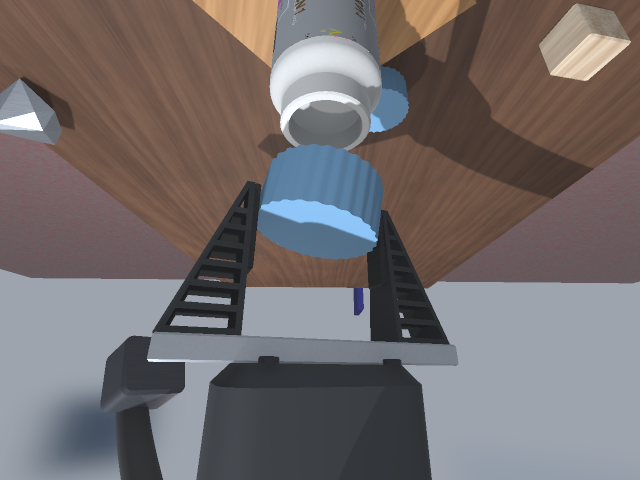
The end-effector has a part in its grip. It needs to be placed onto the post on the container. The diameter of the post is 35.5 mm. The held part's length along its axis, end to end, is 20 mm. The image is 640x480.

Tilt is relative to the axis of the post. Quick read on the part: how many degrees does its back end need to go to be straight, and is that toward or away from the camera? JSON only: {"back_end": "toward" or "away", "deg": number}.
{"back_end": "away", "deg": 4}
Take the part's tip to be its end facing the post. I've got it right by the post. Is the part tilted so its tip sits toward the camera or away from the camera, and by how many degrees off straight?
Tip away from the camera, 4°
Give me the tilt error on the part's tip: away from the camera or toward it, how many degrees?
Away from the camera, 4°
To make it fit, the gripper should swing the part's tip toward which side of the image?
Left
